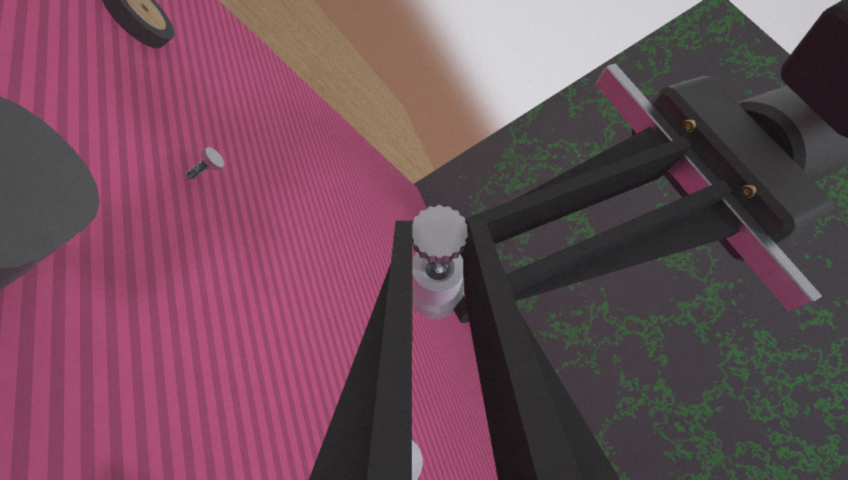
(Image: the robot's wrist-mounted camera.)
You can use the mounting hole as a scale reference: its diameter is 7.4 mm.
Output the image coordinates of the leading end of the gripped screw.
(438, 264)
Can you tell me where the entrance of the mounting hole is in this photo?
(437, 266)
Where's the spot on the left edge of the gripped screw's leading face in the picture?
(427, 263)
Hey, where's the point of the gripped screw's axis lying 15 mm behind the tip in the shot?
(438, 241)
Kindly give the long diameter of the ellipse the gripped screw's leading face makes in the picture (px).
20
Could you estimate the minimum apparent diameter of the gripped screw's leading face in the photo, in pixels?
19
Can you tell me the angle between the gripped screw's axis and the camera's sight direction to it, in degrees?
22
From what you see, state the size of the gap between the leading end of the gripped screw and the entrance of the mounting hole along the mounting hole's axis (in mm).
0.2
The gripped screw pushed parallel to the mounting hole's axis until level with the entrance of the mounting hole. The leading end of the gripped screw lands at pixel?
(437, 264)
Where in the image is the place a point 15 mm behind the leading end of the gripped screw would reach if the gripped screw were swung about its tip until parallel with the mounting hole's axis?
(439, 242)
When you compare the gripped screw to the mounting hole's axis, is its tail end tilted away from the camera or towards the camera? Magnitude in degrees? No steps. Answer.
0 degrees
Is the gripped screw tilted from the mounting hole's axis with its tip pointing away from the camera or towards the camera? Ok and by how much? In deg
0 degrees
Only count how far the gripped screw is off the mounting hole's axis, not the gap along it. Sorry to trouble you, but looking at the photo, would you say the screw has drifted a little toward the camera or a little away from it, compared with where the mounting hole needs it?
away
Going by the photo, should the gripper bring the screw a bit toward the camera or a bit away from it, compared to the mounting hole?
A bit toward the camera, 0.7 mm.
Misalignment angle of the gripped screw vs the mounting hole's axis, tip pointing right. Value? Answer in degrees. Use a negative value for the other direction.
+1
